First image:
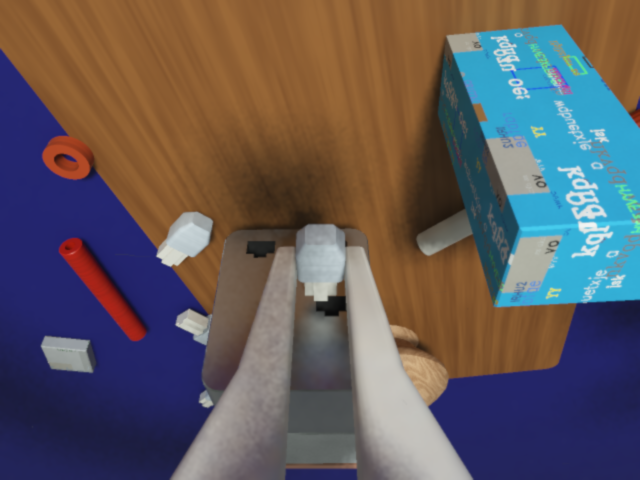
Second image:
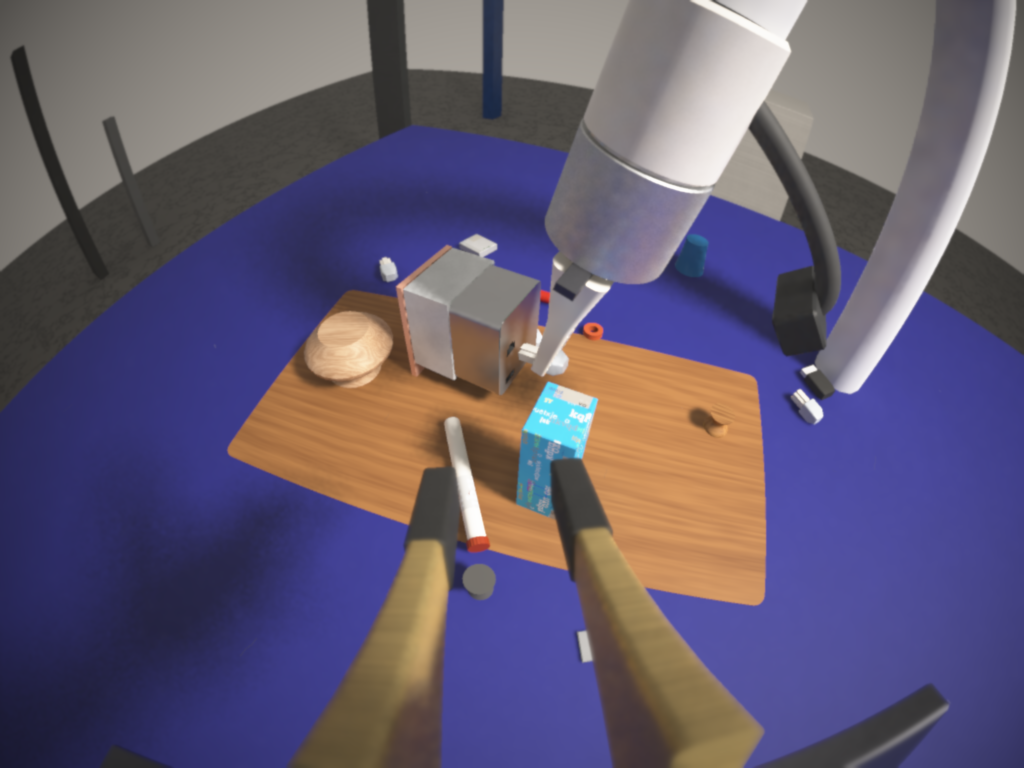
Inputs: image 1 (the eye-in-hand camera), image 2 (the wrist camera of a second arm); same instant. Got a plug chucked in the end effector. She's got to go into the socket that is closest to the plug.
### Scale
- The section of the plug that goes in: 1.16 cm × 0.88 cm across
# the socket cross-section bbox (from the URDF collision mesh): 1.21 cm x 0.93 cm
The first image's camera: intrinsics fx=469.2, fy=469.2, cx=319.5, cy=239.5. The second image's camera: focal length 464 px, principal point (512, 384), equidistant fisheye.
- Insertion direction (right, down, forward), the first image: [0.02, 0.66, 0.75]
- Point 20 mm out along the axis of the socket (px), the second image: (535, 358)
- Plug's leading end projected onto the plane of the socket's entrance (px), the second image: (513, 347)
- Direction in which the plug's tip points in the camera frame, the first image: [0.00, 0.59, 0.81]
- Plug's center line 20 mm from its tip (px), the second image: (547, 359)

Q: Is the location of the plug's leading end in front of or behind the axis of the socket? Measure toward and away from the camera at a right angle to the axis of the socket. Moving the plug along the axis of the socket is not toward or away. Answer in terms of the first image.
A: Behind

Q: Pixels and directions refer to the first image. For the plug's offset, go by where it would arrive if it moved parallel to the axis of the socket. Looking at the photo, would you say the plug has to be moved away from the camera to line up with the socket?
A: No

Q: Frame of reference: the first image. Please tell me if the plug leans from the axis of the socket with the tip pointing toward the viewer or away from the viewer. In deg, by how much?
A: 5 deg away

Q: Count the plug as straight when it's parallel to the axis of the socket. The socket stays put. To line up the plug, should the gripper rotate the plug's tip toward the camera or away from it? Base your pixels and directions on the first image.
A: Rotate the tip 5° toward the camera.
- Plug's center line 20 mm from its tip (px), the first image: (320, 259)
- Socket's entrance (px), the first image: (331, 303)
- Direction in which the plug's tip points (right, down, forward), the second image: [-0.87, -0.32, 0.38]
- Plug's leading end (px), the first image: (320, 288)

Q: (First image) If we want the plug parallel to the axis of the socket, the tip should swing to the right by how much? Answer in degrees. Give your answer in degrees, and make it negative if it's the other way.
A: 1
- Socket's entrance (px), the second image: (510, 348)
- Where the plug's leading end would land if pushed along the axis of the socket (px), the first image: (321, 299)
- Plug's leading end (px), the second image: (522, 351)
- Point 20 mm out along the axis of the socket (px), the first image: (331, 272)
